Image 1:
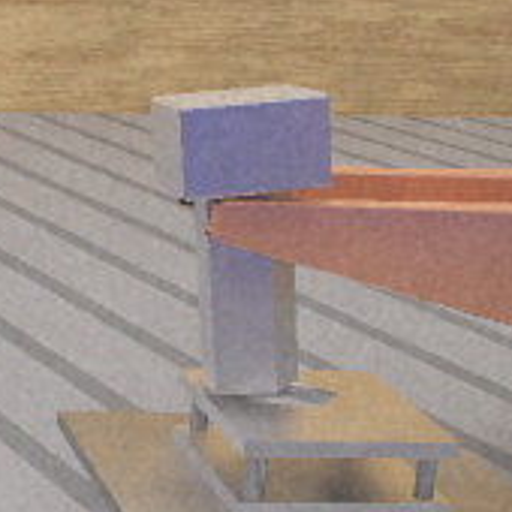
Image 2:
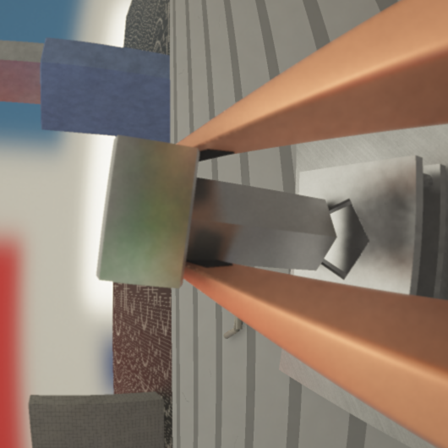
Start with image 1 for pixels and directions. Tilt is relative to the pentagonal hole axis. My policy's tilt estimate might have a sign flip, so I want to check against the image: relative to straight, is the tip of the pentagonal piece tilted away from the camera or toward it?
The tip is tilted toward the camera.

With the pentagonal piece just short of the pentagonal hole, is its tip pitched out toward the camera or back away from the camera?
Out toward the camera

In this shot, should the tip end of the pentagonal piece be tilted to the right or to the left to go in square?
It should be tilted to the left.

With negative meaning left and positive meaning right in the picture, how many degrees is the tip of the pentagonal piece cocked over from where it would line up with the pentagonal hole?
8°

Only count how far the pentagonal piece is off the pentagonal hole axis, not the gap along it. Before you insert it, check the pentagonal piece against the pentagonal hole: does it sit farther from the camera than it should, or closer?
Closer

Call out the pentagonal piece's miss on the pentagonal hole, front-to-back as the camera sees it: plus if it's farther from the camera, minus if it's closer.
-2 mm

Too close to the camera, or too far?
Too close.

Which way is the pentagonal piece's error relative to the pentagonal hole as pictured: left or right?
Left

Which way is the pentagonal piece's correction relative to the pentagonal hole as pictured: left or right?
Right
